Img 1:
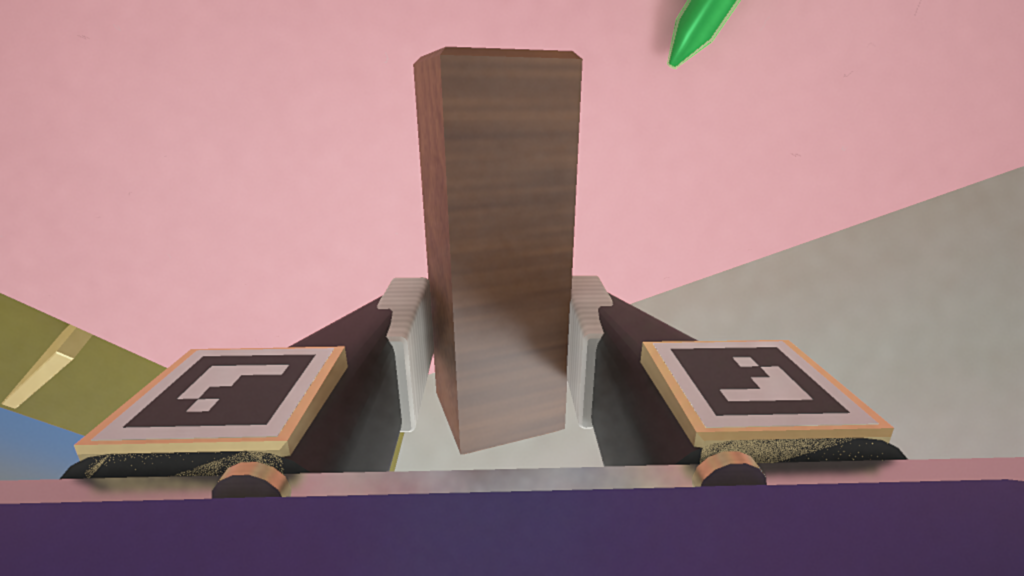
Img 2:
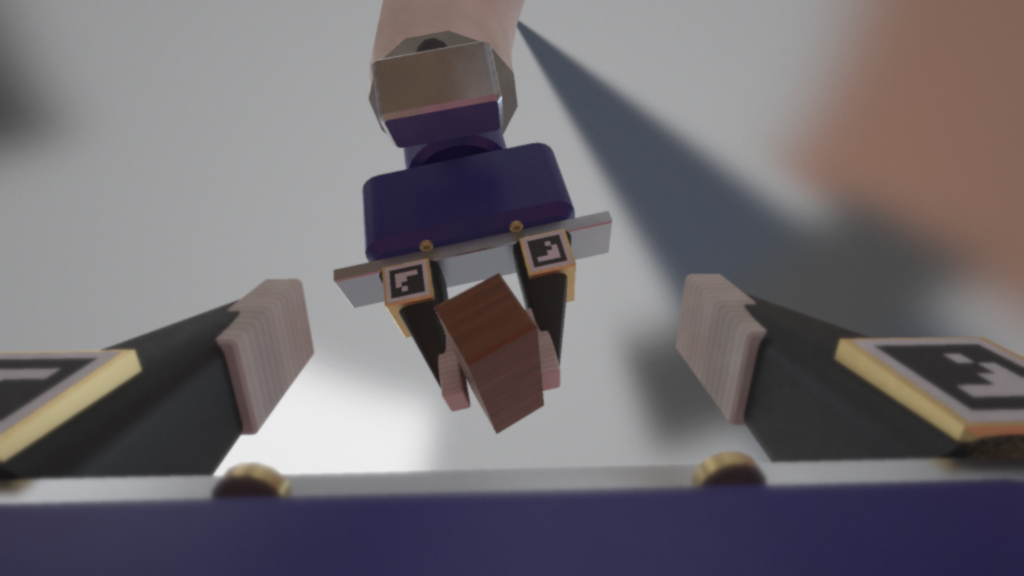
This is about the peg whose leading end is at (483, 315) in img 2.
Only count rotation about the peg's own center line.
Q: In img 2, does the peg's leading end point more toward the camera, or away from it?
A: Toward
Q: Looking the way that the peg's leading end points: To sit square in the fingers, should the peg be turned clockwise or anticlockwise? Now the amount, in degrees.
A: 19° anticlockwise
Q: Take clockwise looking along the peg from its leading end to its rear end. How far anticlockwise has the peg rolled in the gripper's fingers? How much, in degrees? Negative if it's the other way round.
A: +19
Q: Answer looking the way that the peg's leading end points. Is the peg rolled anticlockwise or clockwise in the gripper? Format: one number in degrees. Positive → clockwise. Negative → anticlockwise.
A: +19
